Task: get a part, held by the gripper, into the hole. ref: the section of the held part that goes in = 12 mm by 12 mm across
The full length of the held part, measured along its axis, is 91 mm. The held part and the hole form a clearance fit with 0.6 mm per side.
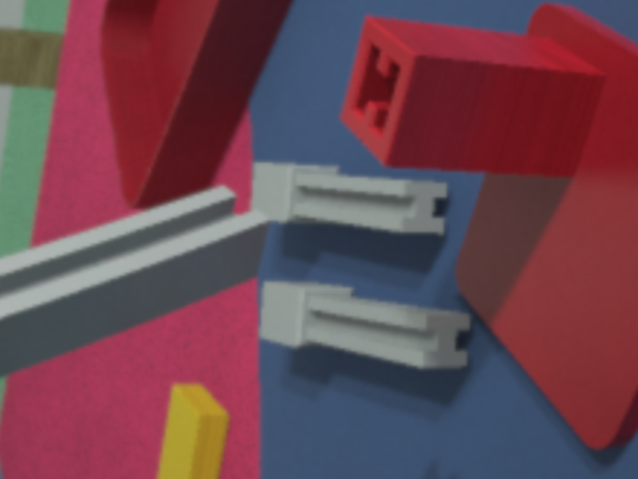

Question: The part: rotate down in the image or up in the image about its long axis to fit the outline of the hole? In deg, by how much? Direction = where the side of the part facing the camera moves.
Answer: 4.6 deg up
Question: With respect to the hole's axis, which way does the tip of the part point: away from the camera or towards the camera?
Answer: Away
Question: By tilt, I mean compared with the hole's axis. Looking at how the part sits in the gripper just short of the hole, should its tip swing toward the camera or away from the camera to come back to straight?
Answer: Its tip should swing 21.6° toward the camera.
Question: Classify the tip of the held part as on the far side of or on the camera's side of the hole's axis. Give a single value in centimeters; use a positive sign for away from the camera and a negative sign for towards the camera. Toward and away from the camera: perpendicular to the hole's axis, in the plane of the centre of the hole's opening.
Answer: -0.39
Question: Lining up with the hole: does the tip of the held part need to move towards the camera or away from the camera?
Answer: Away
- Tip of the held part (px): [240, 231]
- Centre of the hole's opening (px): [374, 89]
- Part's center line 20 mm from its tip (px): [150, 264]
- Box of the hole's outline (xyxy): [352, 45, 397, 133]
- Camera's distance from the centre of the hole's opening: 20.6 cm
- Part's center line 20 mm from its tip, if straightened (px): [129, 225]
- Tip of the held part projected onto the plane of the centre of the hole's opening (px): [373, 237]
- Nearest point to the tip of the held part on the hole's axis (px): [243, 77]
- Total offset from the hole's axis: 2.70 cm
